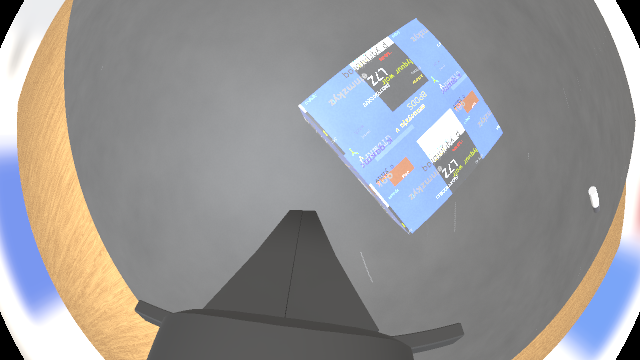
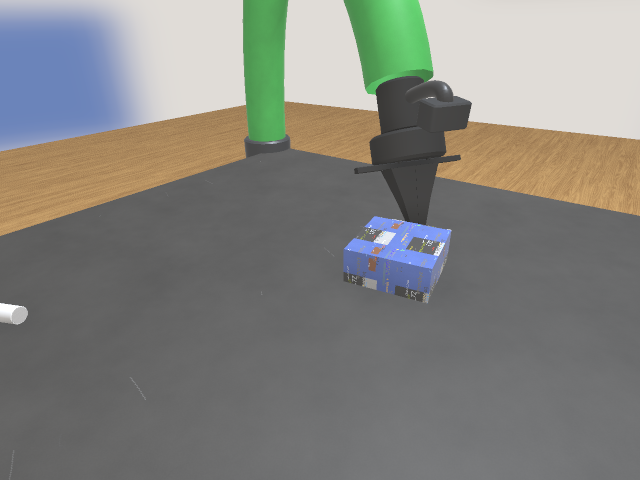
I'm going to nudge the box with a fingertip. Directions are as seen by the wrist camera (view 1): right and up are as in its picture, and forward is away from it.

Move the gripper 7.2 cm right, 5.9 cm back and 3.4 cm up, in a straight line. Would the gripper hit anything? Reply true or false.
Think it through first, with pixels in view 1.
Path of the gripper's tip: (303, 213) to (492, 137)
Height above the table: 0.6 cm to 6.1 cm
After 3.6 cm, a finger hits the box at (377, 195).
Answer: true
